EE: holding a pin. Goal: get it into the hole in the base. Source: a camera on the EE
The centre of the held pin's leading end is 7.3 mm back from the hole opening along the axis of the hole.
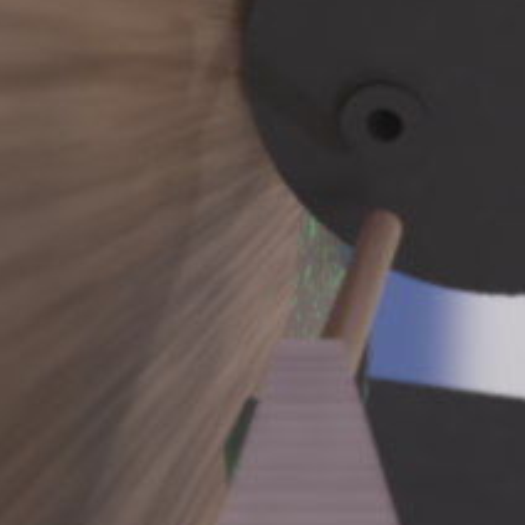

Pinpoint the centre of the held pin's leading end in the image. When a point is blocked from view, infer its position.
(384, 223)
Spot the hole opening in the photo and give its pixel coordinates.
(384, 125)
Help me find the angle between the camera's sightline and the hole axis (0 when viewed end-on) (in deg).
31 deg
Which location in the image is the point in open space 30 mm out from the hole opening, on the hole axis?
(360, 252)
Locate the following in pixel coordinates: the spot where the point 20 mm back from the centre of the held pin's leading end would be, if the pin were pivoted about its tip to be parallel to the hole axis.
(369, 319)
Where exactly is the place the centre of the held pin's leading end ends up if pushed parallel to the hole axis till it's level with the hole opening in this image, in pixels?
(388, 194)
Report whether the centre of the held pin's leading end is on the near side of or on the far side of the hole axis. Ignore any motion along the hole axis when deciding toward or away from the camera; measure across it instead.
Far side
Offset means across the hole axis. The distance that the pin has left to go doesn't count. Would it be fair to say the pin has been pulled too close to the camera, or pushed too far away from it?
pushed
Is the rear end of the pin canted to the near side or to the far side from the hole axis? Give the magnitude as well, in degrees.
Far side, 5 deg
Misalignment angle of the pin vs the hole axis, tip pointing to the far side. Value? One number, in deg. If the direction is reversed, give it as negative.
-5
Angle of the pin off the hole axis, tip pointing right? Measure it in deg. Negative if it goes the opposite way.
7
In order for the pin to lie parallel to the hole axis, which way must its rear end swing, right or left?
Right
